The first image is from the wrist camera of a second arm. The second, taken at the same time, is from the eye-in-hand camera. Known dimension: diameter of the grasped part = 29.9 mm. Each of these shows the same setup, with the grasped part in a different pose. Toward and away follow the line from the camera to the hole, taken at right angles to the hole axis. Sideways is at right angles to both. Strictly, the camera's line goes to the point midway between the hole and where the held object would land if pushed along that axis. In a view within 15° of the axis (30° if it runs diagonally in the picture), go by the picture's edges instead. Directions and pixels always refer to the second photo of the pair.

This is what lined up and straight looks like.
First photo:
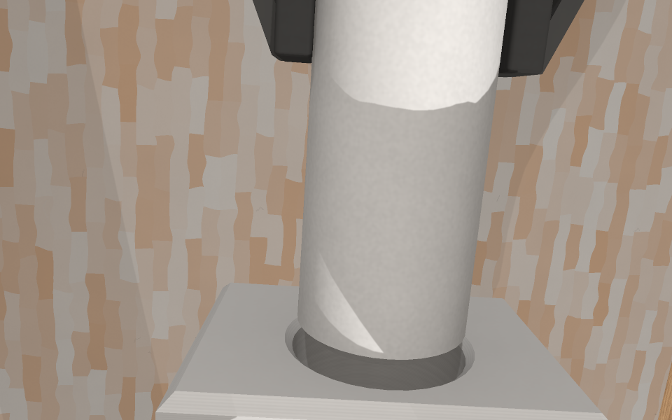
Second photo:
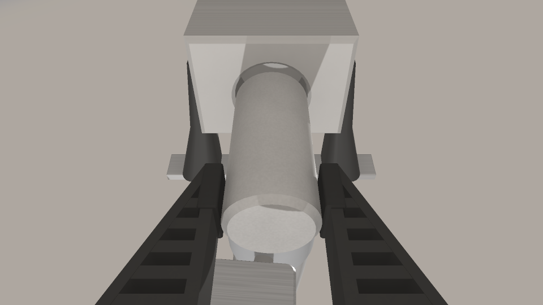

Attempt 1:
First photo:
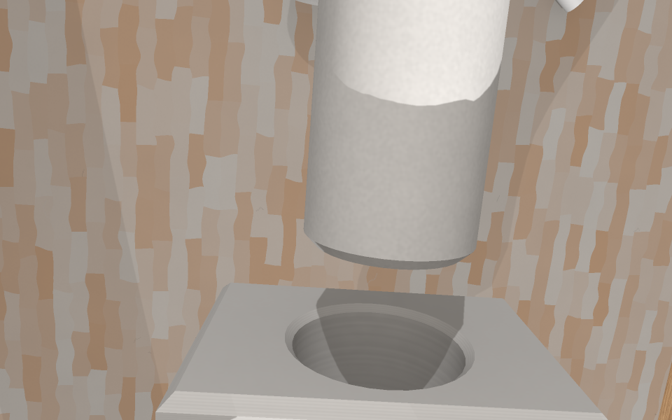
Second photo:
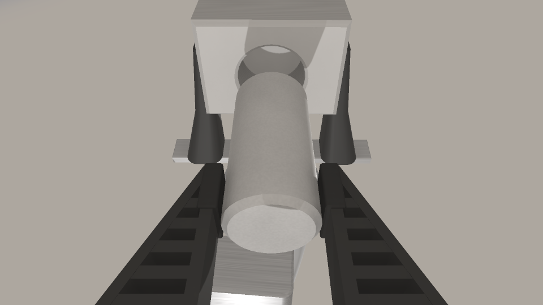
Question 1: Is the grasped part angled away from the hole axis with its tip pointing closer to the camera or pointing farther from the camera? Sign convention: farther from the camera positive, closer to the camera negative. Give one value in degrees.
0
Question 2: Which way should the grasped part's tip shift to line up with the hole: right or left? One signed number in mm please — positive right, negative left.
-0.2

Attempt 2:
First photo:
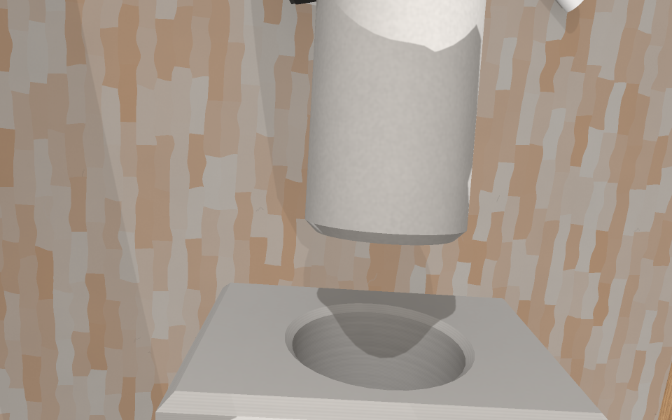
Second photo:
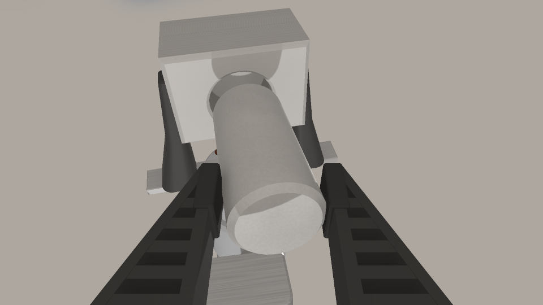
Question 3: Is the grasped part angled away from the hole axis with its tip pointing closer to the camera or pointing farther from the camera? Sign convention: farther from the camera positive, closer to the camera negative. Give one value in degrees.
7

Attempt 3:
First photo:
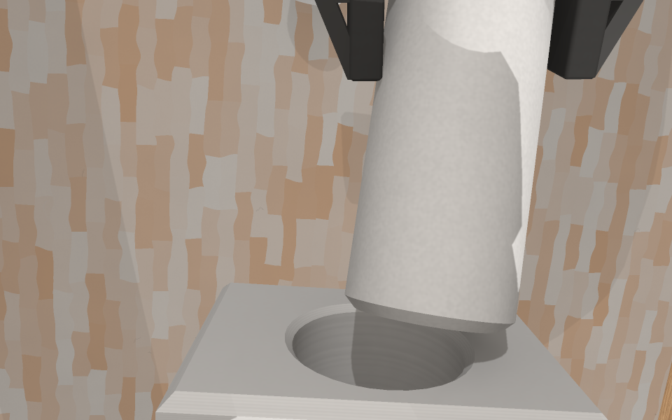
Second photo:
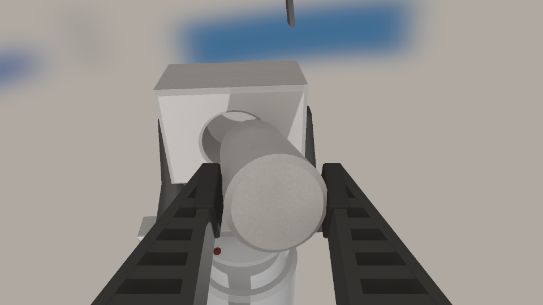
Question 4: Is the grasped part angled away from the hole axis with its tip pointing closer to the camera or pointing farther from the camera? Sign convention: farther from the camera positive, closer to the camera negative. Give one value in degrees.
16
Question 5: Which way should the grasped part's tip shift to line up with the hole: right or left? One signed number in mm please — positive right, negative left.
-7.9

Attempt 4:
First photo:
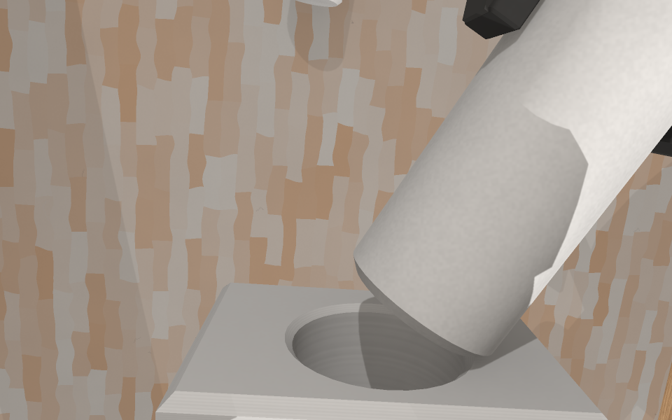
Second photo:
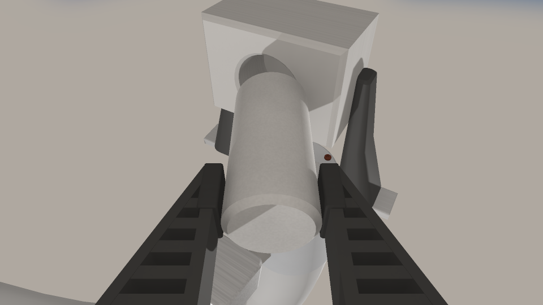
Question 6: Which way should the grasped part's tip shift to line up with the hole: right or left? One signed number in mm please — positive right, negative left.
-4.8
